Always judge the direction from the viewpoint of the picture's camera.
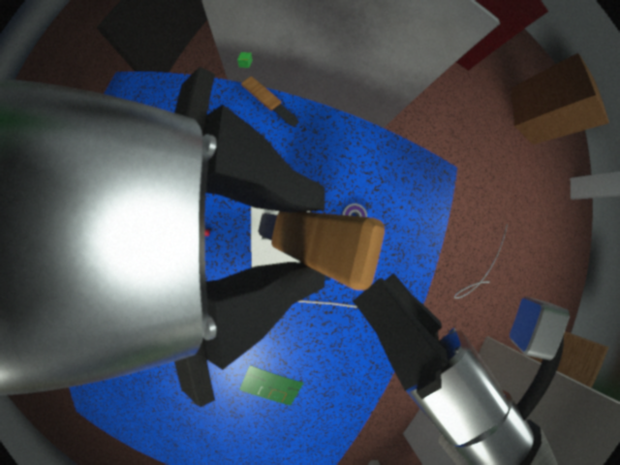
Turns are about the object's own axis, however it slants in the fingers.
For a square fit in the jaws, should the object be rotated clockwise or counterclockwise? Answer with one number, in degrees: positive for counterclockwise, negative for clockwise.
11
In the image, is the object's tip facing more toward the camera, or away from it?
Away
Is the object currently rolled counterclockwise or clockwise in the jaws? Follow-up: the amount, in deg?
Clockwise, 11 degrees
